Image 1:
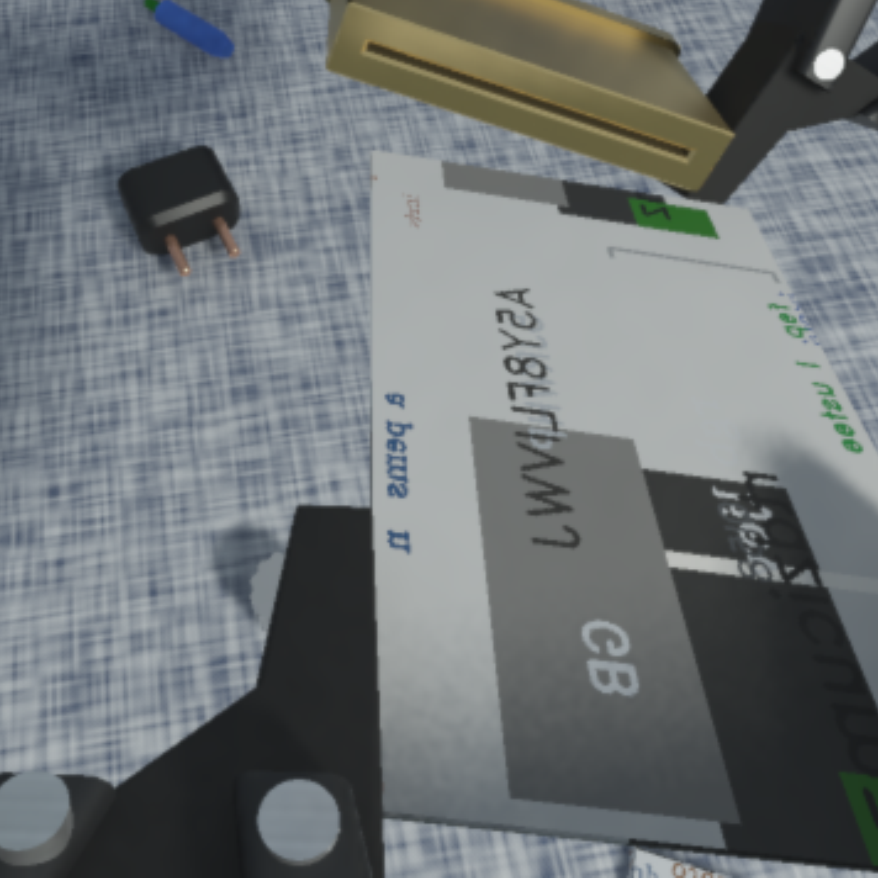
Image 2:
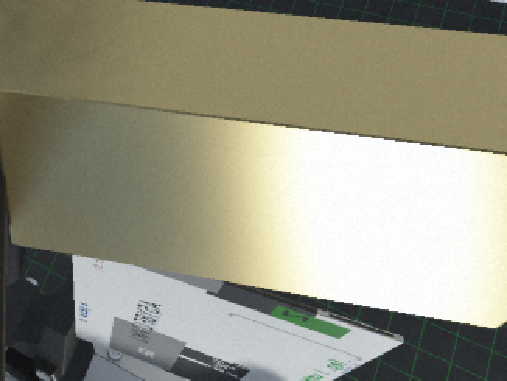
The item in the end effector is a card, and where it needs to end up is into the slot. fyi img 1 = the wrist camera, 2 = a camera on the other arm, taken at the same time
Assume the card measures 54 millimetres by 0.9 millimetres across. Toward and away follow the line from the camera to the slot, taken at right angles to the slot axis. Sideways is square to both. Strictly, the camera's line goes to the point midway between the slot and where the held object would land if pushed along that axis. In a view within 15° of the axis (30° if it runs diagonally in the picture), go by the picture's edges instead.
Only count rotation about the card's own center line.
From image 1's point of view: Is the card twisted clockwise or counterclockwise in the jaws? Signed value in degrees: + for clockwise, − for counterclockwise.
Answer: 8

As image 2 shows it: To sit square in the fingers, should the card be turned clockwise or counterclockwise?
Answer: clockwise
